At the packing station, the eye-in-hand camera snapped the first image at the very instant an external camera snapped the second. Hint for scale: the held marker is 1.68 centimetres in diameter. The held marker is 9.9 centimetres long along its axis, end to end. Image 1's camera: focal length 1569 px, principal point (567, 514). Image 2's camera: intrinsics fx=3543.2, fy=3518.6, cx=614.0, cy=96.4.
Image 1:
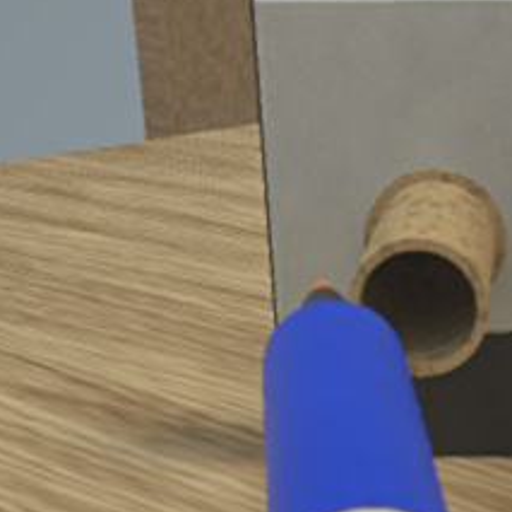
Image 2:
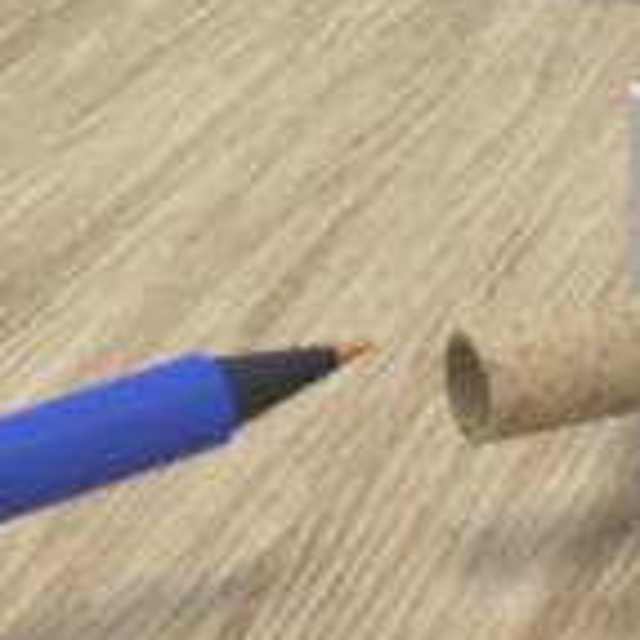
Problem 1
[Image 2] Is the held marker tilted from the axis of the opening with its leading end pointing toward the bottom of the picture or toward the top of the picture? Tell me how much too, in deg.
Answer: 7 deg up
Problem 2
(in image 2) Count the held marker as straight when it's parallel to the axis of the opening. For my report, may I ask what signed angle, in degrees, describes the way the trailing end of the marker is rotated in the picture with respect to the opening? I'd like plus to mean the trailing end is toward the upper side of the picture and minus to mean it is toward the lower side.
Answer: -7°
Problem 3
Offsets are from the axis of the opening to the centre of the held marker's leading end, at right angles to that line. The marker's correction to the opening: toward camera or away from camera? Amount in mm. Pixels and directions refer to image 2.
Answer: Toward camera, 8.7 mm.
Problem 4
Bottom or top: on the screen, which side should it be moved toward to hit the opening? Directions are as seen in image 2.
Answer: bottom
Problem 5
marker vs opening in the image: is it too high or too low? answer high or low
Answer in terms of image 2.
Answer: high
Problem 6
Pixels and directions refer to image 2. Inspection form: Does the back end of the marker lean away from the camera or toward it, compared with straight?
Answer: The back end leans 7° toward the camera.
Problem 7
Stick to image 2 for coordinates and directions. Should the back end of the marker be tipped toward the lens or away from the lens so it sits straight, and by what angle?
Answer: Away from the lens, 7°
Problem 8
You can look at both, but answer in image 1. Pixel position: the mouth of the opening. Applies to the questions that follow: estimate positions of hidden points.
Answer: (418, 308)
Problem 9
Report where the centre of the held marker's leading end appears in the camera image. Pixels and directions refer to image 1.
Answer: (321, 286)
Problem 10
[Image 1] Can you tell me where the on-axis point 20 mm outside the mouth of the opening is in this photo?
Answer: (408, 346)
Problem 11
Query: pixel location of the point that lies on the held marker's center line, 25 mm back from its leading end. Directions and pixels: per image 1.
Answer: (330, 347)
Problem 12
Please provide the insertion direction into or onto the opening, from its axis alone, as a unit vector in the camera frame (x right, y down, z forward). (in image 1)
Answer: [-0.02, -0.38, 0.93]
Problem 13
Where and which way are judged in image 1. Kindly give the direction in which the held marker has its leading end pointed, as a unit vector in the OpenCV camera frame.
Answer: [-0.19, -0.42, 0.89]
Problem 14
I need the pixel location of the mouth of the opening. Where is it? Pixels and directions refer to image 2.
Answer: (467, 388)
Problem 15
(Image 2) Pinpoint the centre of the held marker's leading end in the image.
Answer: (372, 343)
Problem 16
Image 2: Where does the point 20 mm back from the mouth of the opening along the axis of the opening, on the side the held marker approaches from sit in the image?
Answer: (360, 409)
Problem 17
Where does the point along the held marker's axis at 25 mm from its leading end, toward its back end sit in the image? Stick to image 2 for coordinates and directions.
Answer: (248, 385)
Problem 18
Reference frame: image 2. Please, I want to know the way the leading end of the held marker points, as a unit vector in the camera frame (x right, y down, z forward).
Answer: [0.80, -0.25, 0.55]
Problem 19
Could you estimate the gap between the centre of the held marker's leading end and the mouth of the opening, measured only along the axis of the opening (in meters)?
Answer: 0.0123
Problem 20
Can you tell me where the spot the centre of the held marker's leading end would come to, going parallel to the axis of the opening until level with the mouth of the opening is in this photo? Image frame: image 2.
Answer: (436, 331)
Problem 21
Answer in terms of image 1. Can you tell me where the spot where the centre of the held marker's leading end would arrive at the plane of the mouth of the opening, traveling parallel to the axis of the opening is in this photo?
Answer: (331, 265)
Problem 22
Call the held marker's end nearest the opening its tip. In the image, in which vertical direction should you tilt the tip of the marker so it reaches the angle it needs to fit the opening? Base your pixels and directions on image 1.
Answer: Down
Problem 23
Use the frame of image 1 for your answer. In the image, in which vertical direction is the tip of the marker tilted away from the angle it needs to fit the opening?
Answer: Up
